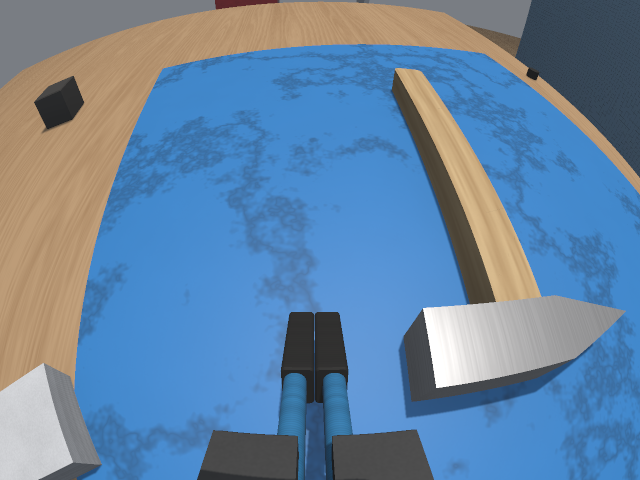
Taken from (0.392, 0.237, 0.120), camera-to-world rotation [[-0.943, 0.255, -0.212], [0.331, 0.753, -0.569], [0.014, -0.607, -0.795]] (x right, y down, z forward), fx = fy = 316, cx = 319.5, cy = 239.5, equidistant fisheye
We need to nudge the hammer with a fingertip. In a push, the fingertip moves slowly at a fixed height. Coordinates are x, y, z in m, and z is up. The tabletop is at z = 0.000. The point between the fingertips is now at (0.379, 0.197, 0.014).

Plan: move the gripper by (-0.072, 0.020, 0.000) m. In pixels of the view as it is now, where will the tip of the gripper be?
(497, 308)

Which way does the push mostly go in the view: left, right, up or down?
right

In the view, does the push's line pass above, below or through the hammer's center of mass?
Through it

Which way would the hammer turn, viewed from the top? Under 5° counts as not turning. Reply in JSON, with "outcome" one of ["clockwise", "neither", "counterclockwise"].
{"outcome": "neither"}

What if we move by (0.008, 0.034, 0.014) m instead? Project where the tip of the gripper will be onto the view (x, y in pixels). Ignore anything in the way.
(328, 423)
